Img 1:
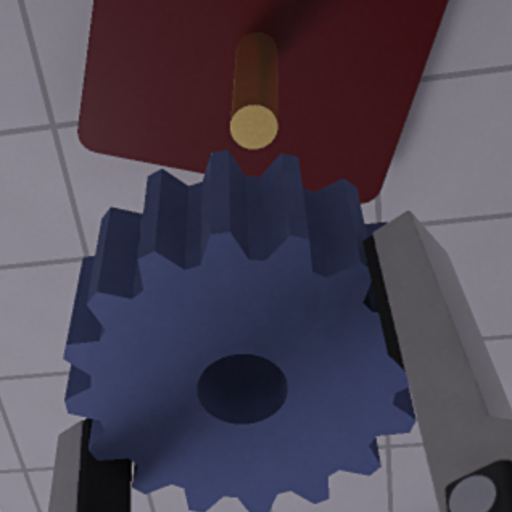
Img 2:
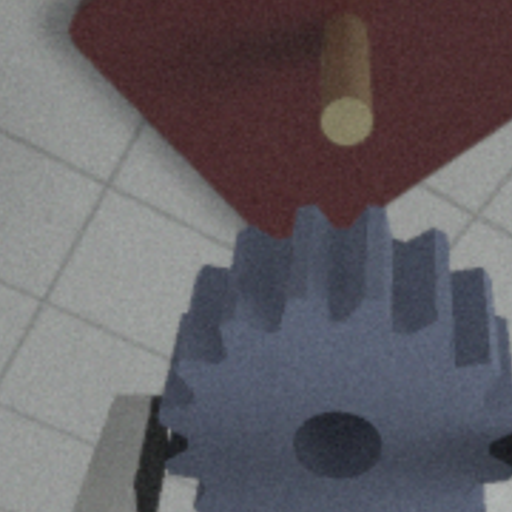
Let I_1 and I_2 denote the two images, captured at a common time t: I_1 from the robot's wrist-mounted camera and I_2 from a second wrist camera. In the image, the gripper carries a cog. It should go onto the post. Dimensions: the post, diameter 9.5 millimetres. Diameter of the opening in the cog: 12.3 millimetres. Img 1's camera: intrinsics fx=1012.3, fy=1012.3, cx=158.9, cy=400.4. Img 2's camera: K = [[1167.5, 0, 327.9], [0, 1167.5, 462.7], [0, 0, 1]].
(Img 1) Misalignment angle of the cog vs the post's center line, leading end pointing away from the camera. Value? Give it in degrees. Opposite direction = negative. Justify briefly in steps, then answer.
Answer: Leading end at (239, 299)
20 mm back along its center line: (242, 382)
If it were straight, that would be at (235, 384)
The difference has a component of 2.3 px toward the camera
At about 5.64 px/mm, that's 2.3 / 5.64 = 0.4 mm
Its rear end leans asin(0.4 / 20) = 1° that way, so its leading end points away from the camera
So: +1
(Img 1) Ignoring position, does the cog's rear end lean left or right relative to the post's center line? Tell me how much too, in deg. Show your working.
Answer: Leading end at (239, 299)
20 mm back along its center line: (242, 382)
If it were straight, that would be at (235, 384)
The difference has a component of 6.4 px right
At about 7.37 px/mm, that's 6.4 / 7.37 = 0.9 mm
Its rear end leans asin(0.9 / 20) = 3° that way, so its leading end points left
So: right, 3 degrees
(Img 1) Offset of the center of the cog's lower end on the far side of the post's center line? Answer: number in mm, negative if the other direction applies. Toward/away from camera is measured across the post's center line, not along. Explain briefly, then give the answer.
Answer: Img 1: leading end at (239, 299), post at (253, 127)
Img 2: leading end at (343, 348), post at (346, 122)
Let g be the gap along the axis, d the offset away from img 1's camera, and s the offset to the right in img 1
s ≈ -1.1 mm
In img 1 it looks 25.1 mm out along the axis: 0.44 g + 0.9 d + 0.01 s = 25.1
In img 2 it looks 32.3 mm out along the axis: 0.46 g - 0.65 d - 0.6 s = 32.3
Solving: g = 64.0 mm, d = -3.4 mm
So: -3.4
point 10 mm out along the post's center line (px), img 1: (252, 150)
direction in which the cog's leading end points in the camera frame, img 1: [0.04, -0.64, 0.77]
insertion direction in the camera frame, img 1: [0.09, -0.65, 0.75]
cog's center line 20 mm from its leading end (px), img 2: (338, 437)
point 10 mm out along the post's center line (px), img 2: (347, 148)
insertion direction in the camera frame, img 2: [0.00, -0.69, 0.72]
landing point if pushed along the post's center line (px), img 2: (340, 137)
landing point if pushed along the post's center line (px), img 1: (248, 112)
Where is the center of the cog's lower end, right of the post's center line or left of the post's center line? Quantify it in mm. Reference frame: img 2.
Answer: left, 1.3 mm
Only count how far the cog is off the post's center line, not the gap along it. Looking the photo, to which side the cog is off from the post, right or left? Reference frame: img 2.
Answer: Left
